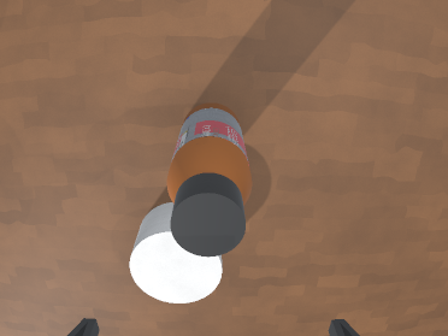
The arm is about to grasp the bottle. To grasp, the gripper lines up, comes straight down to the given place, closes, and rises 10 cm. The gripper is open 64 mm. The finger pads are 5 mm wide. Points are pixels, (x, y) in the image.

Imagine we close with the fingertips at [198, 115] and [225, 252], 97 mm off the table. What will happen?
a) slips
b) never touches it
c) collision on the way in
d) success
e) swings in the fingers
d
